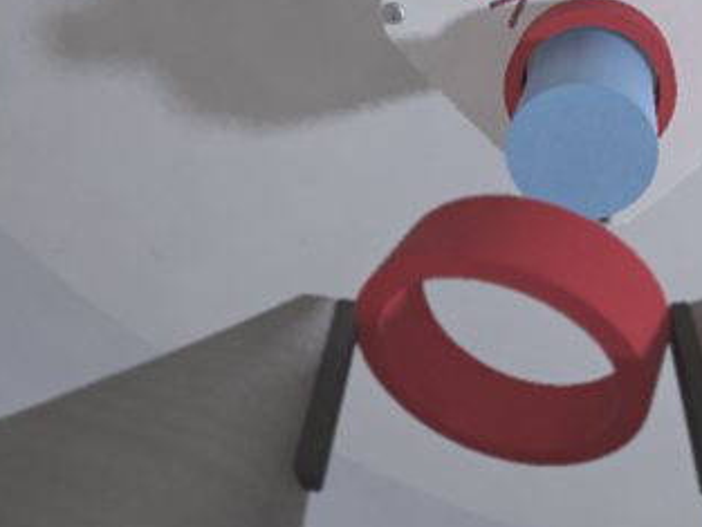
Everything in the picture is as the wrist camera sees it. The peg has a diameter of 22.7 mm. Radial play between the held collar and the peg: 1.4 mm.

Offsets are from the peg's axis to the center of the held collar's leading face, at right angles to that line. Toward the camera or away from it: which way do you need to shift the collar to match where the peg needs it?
Toward

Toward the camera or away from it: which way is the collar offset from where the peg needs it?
Away

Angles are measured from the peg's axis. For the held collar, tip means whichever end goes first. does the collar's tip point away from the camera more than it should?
no

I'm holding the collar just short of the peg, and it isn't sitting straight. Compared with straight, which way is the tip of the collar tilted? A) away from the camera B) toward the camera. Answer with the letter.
B

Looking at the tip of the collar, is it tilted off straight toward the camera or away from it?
Toward

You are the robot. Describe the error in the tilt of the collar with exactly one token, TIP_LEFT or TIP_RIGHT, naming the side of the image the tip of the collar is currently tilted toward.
TIP_RIGHT

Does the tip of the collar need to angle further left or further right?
Further left

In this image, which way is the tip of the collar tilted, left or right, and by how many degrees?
Right, 11 degrees

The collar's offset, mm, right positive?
-3 mm
